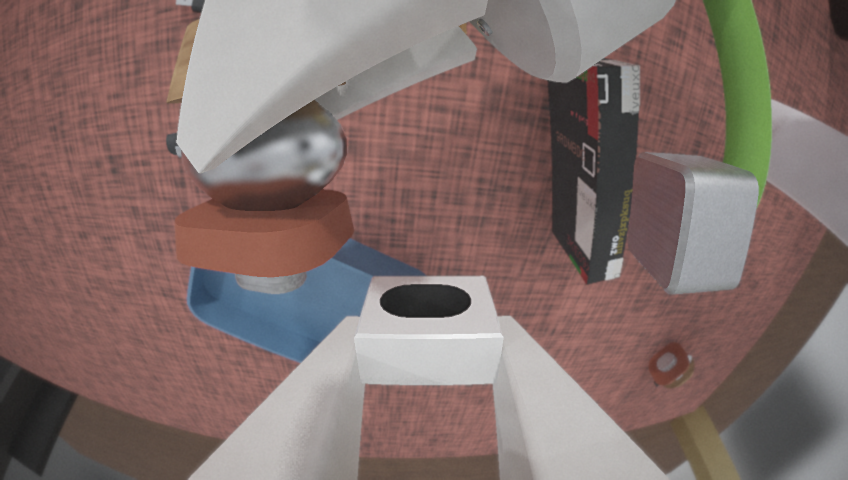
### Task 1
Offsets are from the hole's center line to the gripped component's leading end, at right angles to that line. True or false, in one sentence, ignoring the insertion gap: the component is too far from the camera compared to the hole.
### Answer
True, it is too far from the camera.

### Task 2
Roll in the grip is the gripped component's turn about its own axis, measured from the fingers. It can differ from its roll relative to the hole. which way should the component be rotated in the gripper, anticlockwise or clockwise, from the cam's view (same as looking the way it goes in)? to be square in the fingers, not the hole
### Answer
anticlockwise

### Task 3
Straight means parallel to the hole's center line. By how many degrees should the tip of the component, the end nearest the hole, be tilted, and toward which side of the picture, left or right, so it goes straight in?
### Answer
2° to the right

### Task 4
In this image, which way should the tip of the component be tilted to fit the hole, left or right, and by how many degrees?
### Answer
Right, 2 degrees

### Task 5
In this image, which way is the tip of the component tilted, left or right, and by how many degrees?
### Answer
Left, 2 degrees

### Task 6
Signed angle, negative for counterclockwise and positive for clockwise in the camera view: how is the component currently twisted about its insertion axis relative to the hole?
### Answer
8°

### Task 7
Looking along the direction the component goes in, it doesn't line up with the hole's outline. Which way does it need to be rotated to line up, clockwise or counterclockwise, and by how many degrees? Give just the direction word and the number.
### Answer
counterclockwise 8

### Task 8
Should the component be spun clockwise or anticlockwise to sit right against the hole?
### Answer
anticlockwise

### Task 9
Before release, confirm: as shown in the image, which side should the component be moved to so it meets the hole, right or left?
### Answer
Right

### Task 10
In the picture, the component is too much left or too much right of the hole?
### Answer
Too much left

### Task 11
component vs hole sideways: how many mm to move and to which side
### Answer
42.0 mm, right
